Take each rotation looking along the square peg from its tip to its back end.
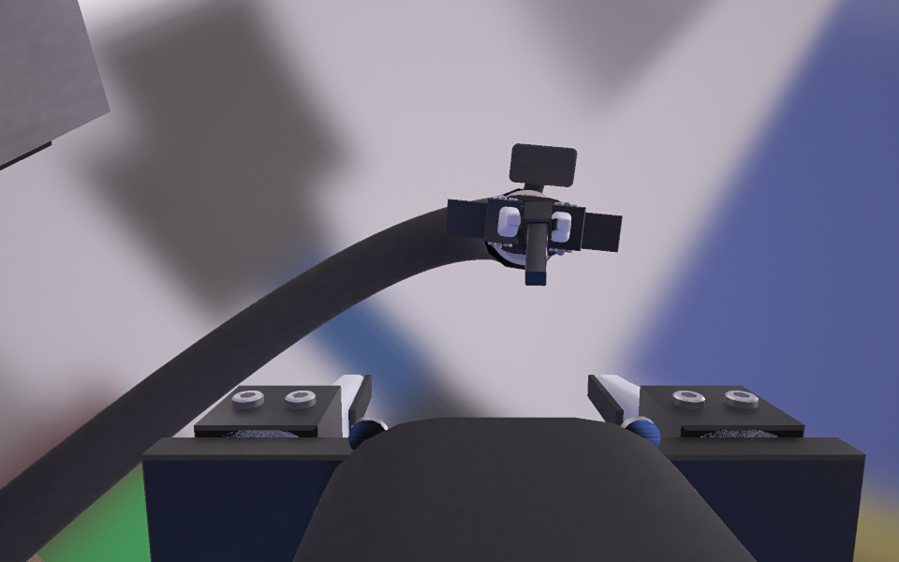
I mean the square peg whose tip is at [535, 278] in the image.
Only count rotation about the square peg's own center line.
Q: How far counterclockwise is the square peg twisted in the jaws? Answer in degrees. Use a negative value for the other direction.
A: +8
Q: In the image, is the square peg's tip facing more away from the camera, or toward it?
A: Toward
